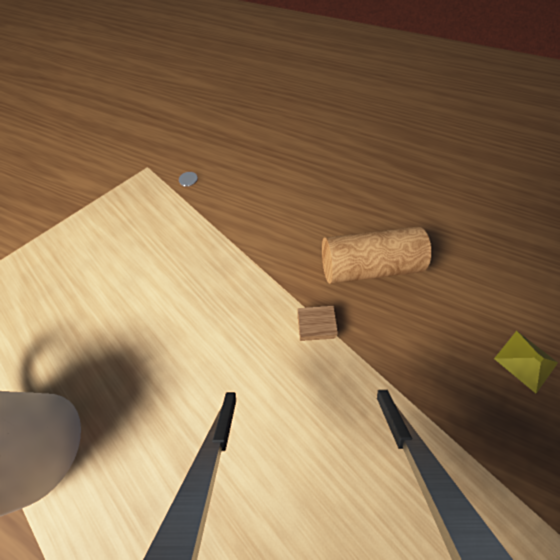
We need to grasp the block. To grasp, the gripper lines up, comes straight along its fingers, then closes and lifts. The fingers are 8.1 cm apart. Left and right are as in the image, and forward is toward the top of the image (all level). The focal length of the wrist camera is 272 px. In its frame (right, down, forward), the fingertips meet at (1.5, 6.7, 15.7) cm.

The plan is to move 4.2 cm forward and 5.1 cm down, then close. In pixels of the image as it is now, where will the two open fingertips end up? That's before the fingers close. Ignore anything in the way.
(251, 342) and (351, 340)

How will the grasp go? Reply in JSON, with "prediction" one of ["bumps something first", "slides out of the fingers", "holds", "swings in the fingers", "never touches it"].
{"prediction": "never touches it"}

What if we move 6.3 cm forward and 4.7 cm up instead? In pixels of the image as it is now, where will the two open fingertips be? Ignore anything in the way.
(228, 262) and (384, 257)

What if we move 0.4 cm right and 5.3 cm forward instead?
(248, 310) and (371, 307)

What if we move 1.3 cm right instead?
(258, 396) and (399, 393)

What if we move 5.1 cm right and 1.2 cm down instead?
(321, 397) and (454, 394)

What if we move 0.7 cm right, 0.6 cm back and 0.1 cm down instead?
(248, 408) and (390, 405)

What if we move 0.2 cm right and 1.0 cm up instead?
(237, 395) and (386, 393)

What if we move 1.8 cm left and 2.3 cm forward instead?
(210, 355) and (341, 352)
